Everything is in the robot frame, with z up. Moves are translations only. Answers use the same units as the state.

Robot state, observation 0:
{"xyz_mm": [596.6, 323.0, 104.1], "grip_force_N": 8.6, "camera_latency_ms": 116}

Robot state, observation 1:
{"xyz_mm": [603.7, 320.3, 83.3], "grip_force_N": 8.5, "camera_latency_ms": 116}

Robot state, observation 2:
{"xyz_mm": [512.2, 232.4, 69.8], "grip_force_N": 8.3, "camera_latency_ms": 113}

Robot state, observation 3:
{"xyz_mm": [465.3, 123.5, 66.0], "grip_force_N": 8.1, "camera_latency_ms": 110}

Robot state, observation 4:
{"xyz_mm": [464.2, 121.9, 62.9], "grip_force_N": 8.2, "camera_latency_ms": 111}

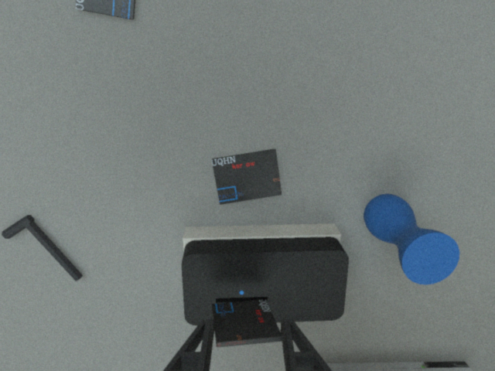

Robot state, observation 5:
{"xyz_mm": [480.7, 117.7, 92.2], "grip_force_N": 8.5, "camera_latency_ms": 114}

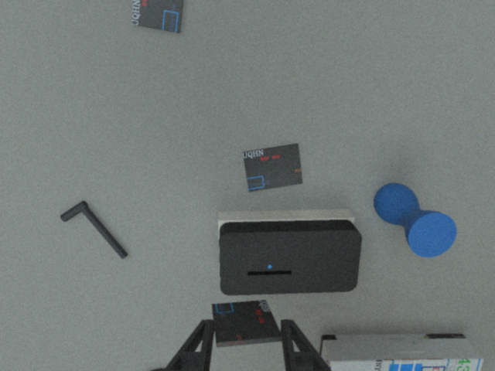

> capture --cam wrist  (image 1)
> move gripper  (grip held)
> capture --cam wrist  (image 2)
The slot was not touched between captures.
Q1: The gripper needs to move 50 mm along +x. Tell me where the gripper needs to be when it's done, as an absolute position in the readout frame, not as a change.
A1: [530.7, 117.7, 92.2]

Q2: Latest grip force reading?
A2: 8.5 N

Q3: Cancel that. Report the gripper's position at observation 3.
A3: [465.3, 123.5, 66.0]
